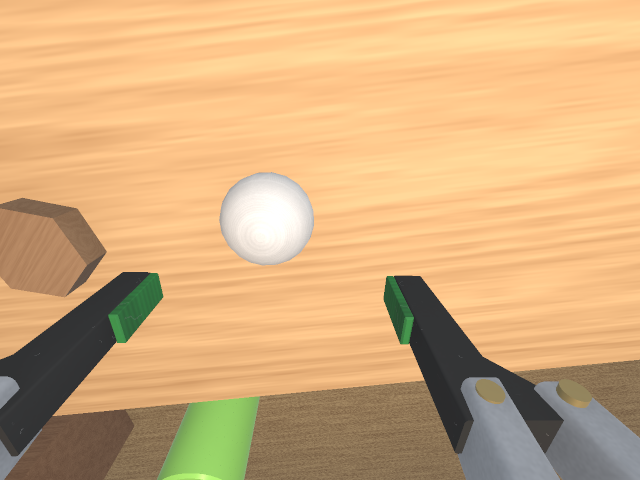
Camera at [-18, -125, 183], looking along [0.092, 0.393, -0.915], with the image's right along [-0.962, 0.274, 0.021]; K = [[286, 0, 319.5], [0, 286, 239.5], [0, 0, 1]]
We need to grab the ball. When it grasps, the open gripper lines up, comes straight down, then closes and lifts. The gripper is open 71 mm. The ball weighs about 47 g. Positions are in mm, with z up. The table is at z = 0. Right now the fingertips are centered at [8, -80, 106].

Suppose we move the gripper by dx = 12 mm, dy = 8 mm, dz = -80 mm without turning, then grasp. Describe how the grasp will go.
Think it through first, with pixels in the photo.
Open fingertips: [215, 225] and [336, 228]
Their height above the table: 25 mm
Way in: clear.
The fingers overlap it by 28 mm from their tips.
Width at the pads: 53 mm
Once gripped, the pads press on it head-on.
Weight: about 47 g
Center of mass: [268, 219], 5 mm horizontally from the middle of where it's gripped
The pads can hold that.
Answer: It's held firmly, and lifts cleanly.
